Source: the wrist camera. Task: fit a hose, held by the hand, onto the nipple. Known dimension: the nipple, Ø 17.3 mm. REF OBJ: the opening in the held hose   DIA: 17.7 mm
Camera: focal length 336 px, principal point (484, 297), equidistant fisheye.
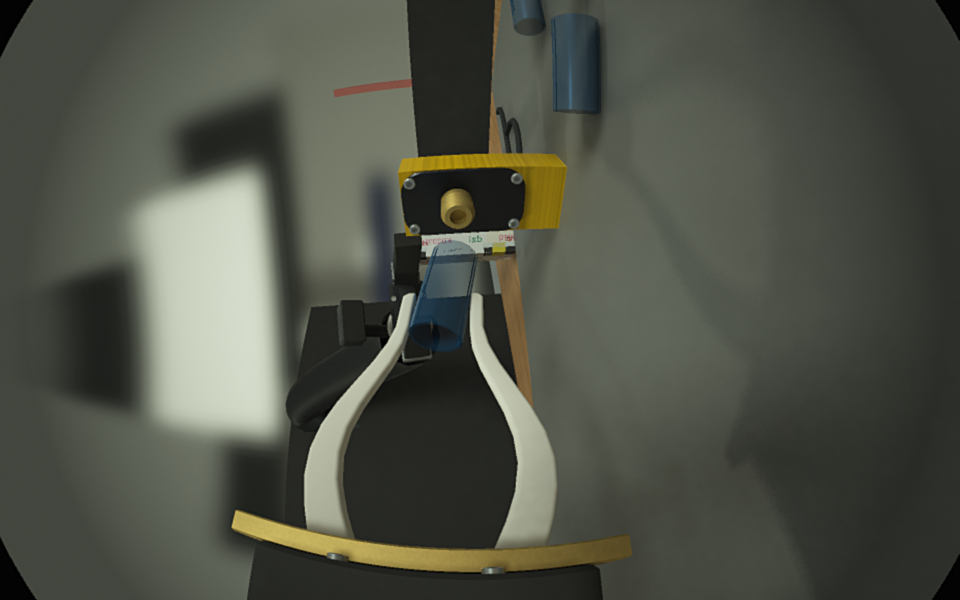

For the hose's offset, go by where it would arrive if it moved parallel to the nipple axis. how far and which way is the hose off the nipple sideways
3.3 mm left
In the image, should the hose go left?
No
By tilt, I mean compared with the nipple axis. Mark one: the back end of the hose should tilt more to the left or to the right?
right
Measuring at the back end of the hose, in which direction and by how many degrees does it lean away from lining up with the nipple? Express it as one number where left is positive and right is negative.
+13°
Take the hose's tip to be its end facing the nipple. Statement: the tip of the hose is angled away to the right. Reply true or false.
true
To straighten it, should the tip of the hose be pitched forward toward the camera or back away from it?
The tip should be pitched back away from the camera.
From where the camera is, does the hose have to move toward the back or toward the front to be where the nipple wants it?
front
